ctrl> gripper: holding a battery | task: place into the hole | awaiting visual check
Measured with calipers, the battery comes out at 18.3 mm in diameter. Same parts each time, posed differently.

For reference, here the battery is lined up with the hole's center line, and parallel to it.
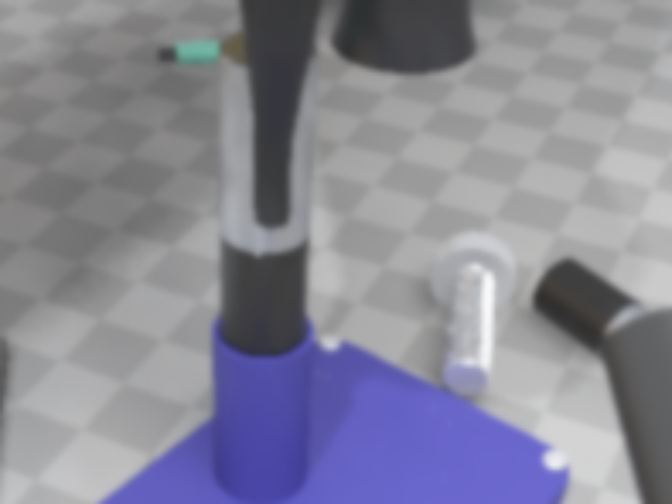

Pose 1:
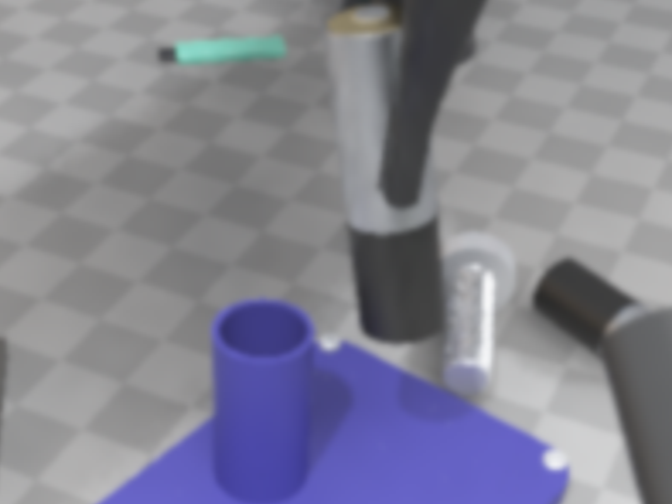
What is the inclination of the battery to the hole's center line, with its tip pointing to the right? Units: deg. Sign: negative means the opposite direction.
+10
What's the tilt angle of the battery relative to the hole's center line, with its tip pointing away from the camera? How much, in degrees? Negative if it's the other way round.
-7
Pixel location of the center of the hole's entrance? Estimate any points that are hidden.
(263, 329)
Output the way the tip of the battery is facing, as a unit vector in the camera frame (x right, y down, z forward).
[0.16, 0.86, 0.49]

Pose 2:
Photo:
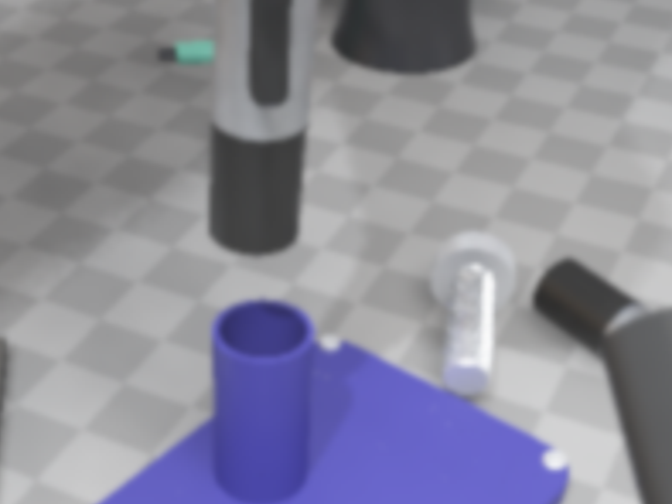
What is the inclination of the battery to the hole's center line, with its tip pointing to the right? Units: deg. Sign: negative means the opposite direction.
-2
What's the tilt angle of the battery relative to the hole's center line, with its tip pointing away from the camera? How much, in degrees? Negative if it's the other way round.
-1
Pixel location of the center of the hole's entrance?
(263, 329)
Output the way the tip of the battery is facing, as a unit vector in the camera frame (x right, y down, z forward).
[-0.03, 0.80, 0.60]

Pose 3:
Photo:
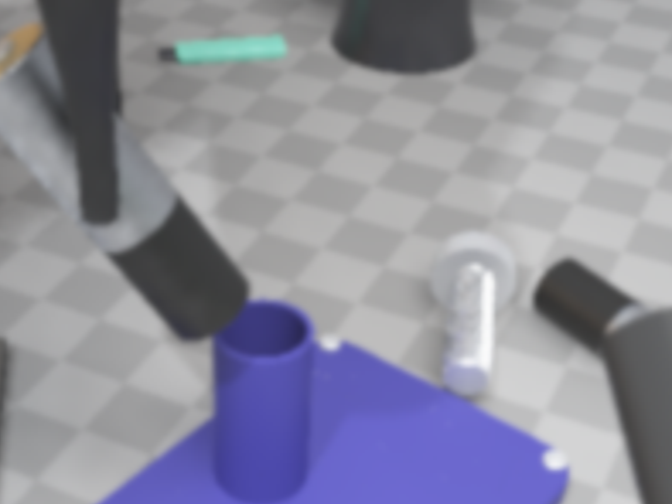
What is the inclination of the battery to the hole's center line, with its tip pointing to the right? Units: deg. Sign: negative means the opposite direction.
+33
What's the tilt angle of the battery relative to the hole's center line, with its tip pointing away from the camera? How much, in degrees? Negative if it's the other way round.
0
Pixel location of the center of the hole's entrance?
(263, 329)
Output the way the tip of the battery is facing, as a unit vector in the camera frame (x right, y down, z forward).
[0.55, 0.66, 0.51]
